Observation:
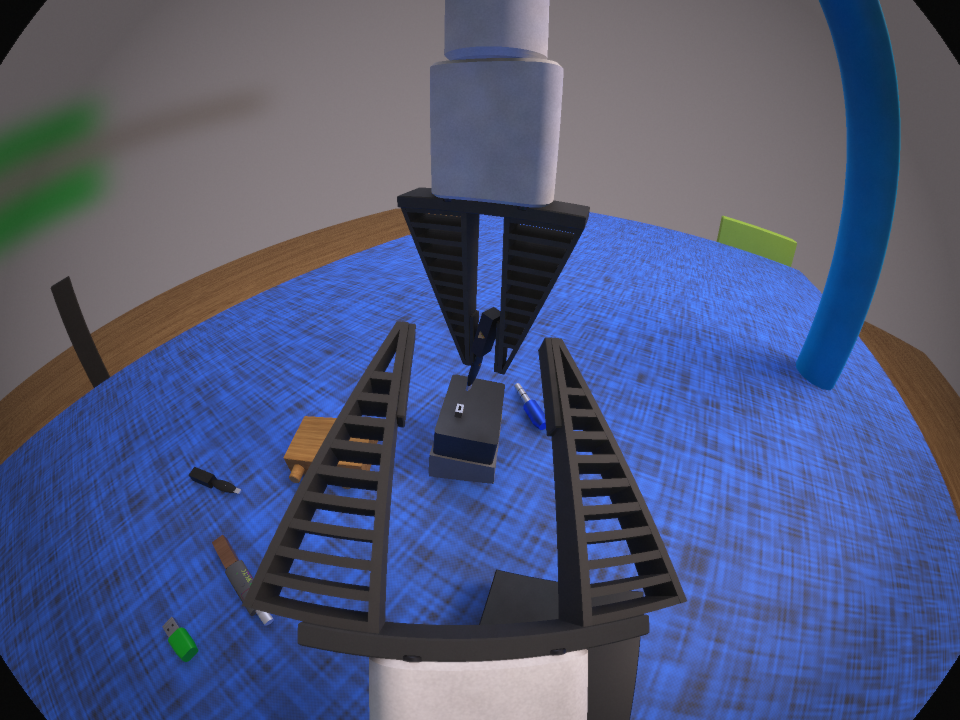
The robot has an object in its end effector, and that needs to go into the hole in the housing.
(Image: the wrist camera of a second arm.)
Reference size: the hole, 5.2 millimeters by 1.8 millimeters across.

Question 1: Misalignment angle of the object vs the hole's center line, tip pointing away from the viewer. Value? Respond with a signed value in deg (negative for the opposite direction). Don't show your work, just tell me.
8
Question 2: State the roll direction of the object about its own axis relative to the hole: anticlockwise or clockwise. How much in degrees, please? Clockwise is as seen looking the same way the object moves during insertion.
Unclear from this view: somewhere between 68° clockwise and 17° clockwise. A closer look or another angle would help.
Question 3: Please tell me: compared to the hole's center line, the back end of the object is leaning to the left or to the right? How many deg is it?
Right, 6°
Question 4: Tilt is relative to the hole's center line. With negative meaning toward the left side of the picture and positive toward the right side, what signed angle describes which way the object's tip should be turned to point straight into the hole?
+6°
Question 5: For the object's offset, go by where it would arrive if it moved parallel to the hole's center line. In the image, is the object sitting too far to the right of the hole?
Yes
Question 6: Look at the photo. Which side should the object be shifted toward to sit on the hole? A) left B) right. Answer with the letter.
A
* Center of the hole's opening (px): (459, 408)
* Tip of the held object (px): (468, 389)
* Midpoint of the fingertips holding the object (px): (485, 365)
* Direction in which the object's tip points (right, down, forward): [-0.24, 0.71, 0.66]
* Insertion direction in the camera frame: [-0.14, 0.82, 0.56]
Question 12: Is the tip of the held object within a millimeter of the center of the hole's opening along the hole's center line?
No
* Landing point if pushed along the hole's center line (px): (465, 410)
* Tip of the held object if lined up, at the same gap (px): (462, 387)
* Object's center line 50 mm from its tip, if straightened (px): (478, 320)
